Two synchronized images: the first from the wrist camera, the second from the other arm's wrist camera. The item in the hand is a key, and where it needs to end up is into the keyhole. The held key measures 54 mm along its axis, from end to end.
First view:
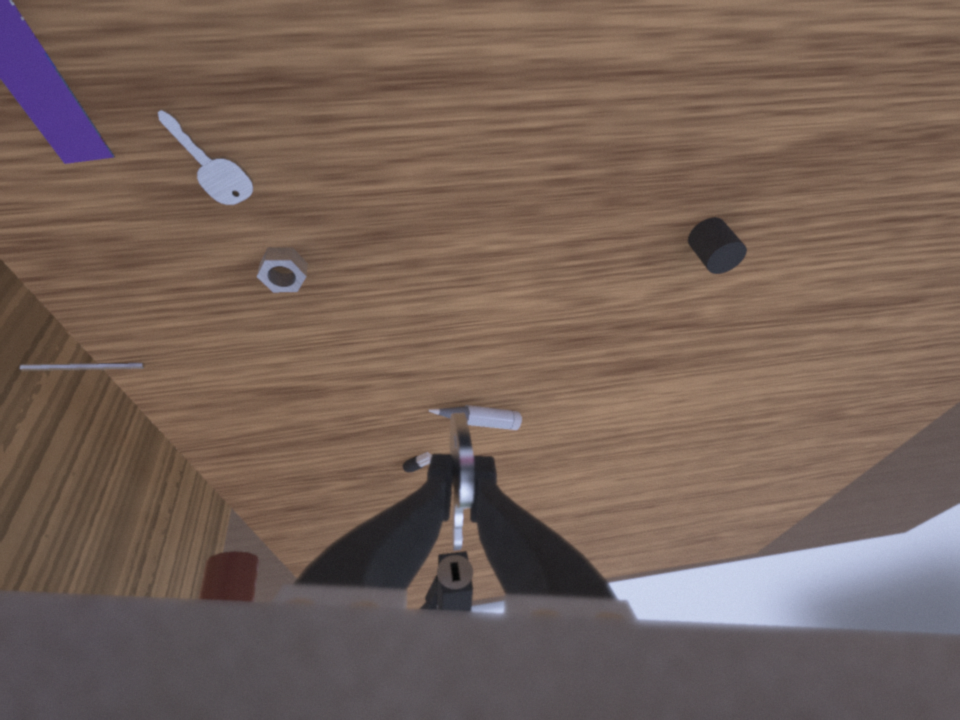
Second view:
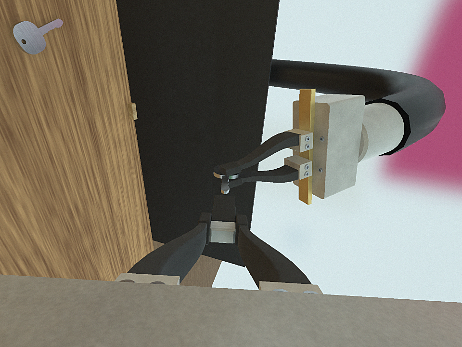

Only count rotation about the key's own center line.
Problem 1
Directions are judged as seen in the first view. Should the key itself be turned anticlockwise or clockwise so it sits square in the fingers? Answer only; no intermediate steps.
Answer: Clockwise
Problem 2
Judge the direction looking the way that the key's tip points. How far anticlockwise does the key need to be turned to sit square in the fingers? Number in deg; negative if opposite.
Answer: -10.2
